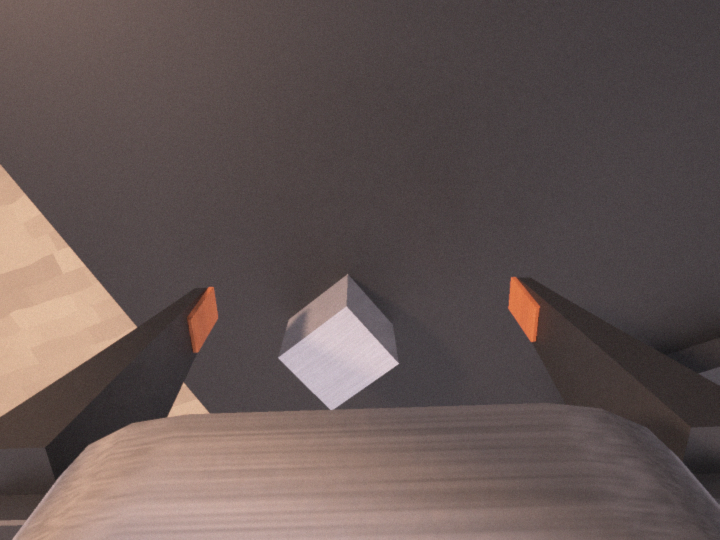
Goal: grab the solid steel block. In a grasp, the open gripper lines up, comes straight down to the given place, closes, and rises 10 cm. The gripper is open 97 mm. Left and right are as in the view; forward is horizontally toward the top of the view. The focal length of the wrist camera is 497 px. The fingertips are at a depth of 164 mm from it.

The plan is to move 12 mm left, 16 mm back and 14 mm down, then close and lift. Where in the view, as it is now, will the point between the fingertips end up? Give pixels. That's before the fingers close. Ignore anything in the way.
(329, 320)

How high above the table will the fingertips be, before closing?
18 mm

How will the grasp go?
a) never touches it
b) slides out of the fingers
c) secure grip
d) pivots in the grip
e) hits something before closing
b

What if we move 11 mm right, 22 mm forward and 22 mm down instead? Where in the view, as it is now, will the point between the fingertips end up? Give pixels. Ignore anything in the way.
(392, 217)

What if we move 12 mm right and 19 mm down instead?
(394, 276)

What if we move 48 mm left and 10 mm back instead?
(219, 324)

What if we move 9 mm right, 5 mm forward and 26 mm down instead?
(386, 258)

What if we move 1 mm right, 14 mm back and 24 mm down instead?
(363, 304)

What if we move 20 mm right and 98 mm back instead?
(411, 521)
